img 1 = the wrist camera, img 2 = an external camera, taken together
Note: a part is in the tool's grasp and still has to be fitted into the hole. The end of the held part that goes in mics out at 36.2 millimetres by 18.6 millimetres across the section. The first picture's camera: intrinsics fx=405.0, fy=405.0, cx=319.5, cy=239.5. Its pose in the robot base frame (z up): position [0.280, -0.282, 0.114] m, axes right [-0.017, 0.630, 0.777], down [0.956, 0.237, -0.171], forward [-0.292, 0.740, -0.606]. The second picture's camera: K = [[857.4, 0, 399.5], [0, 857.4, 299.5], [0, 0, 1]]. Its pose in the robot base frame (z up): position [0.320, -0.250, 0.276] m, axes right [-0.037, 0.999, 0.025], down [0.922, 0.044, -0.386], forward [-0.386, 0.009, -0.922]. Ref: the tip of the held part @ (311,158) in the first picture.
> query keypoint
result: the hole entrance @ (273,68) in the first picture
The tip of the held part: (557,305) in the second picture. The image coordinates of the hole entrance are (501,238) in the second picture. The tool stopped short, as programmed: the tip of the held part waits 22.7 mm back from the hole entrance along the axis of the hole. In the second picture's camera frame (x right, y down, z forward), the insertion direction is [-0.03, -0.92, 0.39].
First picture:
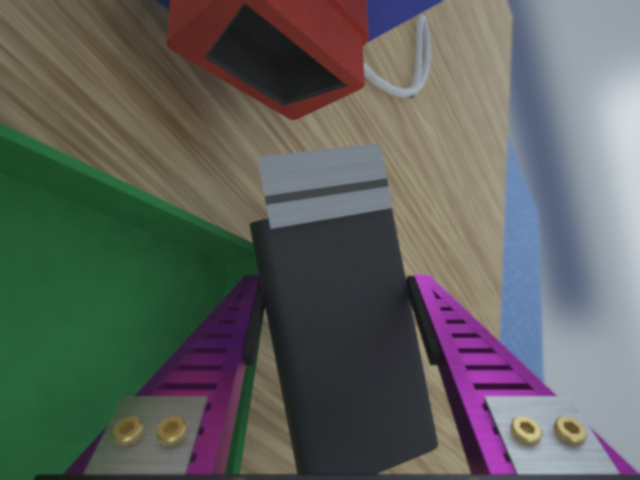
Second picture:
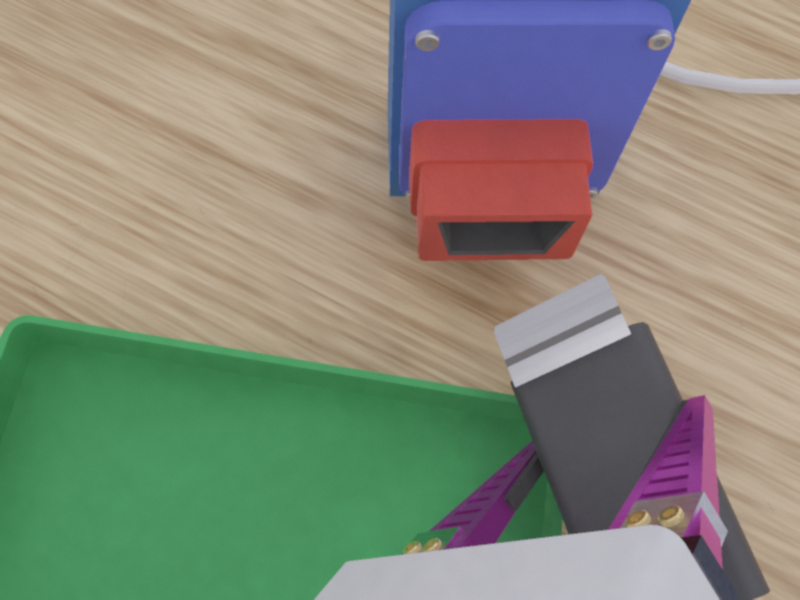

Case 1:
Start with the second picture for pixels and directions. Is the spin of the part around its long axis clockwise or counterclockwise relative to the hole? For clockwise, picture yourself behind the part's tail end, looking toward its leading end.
Counterclockwise

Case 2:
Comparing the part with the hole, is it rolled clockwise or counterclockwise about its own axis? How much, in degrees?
Counterclockwise, 33 deg

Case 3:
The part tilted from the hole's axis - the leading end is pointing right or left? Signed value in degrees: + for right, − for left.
-16

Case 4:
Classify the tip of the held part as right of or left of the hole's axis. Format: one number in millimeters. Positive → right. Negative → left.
15

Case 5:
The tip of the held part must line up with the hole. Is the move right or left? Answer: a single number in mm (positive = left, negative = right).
15

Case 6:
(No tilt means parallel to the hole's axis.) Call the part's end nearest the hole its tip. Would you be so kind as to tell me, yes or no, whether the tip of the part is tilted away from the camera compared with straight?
No

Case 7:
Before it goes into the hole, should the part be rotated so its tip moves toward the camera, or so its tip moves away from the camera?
It should be rotated so its tip moves away from the camera.

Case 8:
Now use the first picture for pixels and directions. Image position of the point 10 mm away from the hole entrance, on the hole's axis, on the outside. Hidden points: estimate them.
(273,99)

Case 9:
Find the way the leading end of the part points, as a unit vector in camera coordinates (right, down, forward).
[-0.19, -0.98, 0.01]

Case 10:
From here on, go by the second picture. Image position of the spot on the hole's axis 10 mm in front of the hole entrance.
(504,268)

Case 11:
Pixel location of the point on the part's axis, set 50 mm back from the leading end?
(625,467)

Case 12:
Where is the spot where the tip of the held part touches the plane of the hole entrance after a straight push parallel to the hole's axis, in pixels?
(550,236)

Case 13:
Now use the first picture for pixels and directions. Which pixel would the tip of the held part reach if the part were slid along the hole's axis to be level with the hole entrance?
(310,90)

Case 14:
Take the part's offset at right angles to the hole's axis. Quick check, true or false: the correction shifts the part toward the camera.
True

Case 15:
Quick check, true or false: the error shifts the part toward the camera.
False
